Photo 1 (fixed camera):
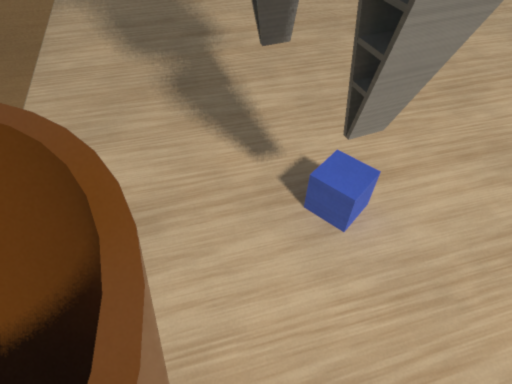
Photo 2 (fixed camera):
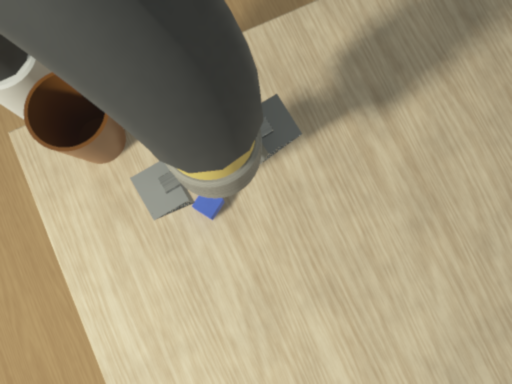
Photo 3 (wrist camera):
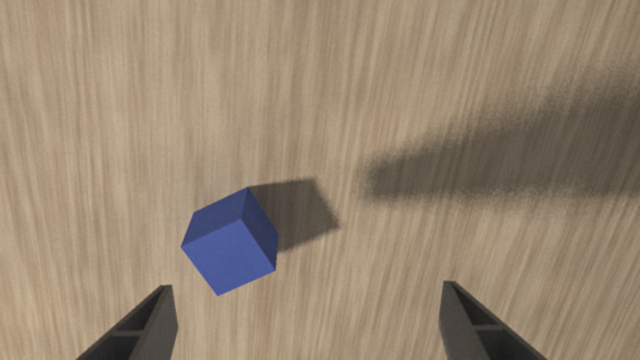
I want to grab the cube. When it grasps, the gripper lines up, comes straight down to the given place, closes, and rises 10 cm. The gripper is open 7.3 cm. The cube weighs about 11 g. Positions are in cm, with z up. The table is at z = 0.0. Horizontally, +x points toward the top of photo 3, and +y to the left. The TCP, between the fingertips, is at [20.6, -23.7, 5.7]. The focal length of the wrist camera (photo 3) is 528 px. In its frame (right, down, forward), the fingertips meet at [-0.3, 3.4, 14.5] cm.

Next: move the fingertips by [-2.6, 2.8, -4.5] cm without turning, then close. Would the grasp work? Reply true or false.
false

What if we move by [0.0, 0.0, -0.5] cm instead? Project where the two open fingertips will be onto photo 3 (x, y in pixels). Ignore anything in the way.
[179, 295] and [436, 291]
